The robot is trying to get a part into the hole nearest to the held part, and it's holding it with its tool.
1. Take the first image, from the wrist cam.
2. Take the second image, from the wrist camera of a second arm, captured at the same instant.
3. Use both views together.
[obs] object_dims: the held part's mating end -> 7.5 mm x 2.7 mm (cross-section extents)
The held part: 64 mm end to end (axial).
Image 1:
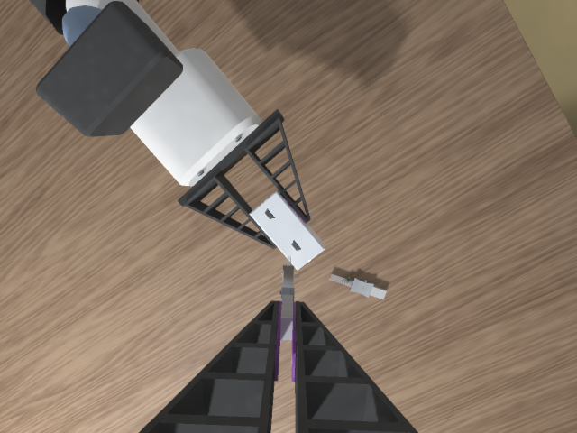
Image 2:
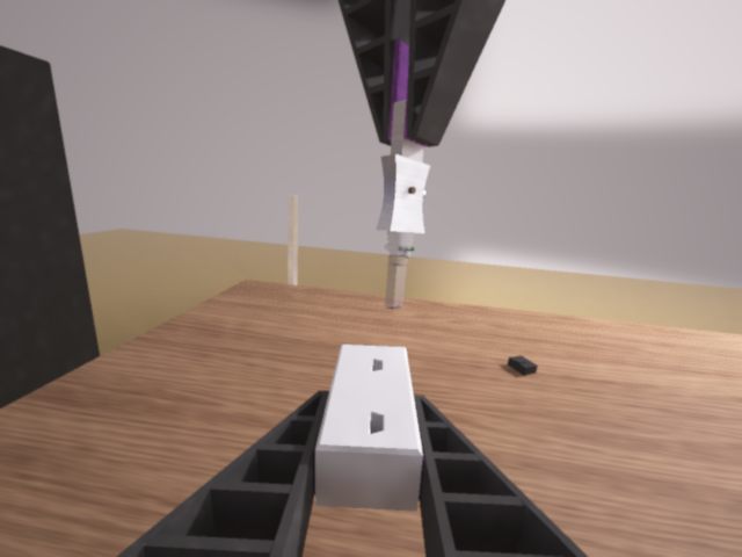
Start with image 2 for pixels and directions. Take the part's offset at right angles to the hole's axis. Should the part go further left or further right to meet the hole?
left
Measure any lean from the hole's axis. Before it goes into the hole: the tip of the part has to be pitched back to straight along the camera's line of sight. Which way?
Away from the lens
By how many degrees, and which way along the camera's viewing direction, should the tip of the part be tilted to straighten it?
7.5° away from the camera
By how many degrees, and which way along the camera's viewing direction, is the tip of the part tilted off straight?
7.5° toward the camera
